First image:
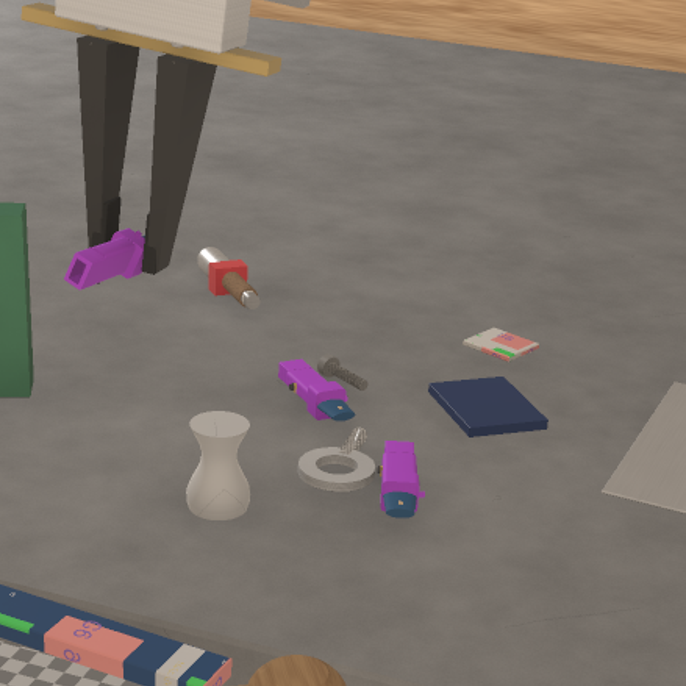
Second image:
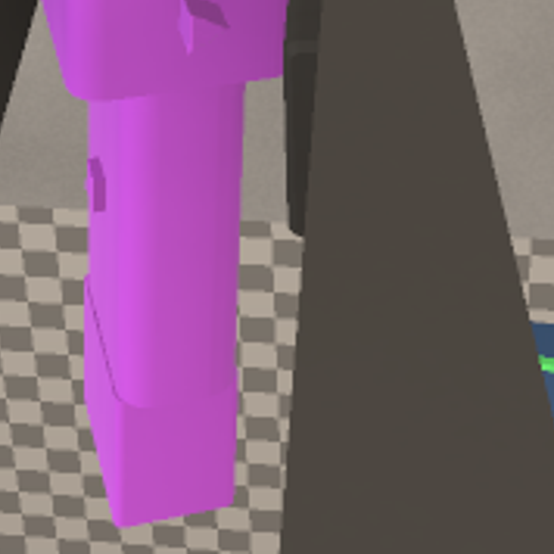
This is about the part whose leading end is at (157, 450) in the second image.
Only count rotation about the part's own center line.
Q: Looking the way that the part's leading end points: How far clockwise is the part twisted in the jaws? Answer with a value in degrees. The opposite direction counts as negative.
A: -18
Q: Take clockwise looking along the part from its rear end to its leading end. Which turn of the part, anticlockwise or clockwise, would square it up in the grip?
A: Clockwise
